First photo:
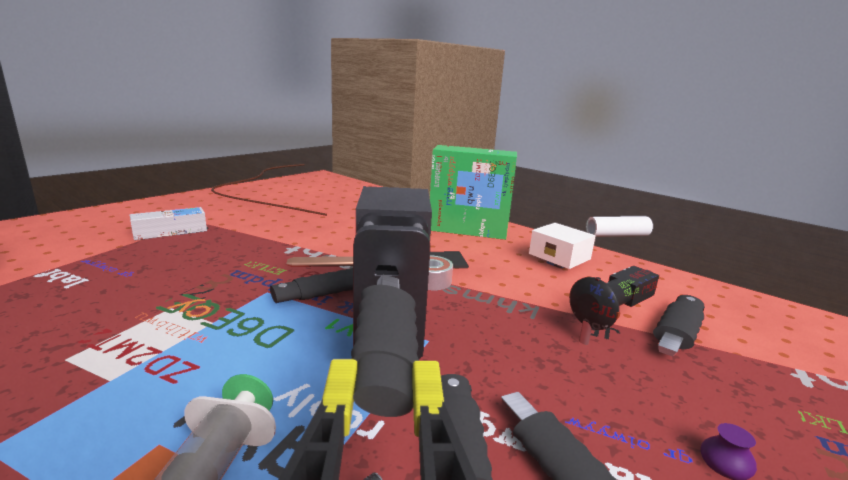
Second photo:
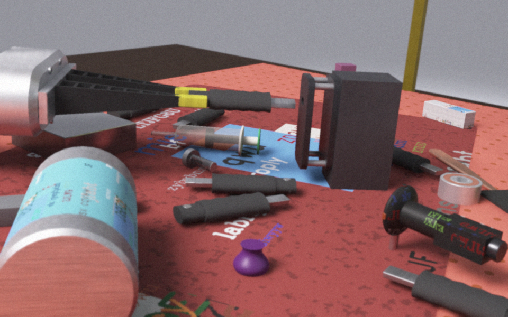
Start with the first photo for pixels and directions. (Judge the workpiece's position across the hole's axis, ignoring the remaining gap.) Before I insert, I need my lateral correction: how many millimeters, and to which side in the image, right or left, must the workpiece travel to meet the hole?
1.6 mm, left

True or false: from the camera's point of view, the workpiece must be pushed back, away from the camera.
False

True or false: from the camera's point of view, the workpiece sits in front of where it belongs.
False

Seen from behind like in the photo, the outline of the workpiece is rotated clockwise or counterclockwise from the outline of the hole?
clockwise

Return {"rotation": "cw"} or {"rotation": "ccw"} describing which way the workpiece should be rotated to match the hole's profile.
{"rotation": "ccw"}

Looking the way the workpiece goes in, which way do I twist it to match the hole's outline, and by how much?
Counterclockwise, 15°
